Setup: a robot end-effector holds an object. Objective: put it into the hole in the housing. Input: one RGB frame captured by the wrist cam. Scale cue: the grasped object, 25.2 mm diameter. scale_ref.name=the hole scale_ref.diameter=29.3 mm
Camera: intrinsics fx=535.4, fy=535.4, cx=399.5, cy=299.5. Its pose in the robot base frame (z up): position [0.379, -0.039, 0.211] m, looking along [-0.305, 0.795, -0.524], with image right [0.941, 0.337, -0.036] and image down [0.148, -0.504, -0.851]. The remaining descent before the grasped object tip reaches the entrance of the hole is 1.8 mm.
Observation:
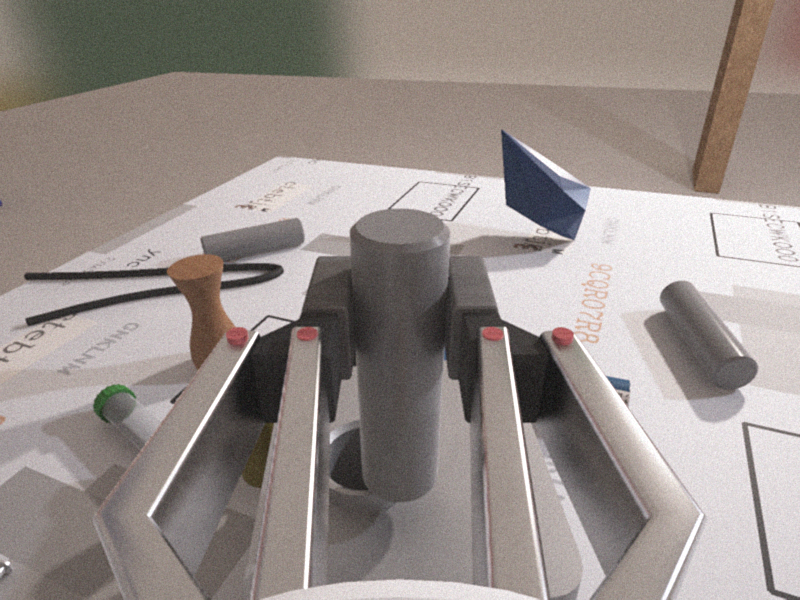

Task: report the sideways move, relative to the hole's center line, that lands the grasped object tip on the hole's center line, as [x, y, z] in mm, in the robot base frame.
[-15.8, 6.5, 0.0]
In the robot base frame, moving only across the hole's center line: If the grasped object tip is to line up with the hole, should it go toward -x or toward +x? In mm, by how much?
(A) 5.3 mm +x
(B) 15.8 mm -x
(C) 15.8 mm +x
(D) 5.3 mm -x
B
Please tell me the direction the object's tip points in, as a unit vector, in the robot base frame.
[-0.03, -0.01, -1.00]
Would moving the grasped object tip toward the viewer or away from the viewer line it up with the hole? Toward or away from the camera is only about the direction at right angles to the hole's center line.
away
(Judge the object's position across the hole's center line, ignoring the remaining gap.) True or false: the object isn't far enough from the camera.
True
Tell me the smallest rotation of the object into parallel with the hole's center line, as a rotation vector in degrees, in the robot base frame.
[1, -2, 0]
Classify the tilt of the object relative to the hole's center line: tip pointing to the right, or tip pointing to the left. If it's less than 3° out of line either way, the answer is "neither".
neither
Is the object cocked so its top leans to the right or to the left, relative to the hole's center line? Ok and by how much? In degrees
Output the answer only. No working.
right, 2°
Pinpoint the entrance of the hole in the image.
(364, 452)
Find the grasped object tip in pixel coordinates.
(399, 474)
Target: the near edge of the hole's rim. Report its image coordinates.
(365, 485)
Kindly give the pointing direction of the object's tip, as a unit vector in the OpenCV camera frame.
[0.00, 0.85, 0.52]
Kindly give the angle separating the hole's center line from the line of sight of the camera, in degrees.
43°
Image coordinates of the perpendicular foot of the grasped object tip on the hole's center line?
(364, 448)
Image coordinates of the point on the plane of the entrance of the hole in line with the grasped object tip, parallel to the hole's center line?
(400, 477)
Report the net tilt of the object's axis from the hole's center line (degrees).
2°
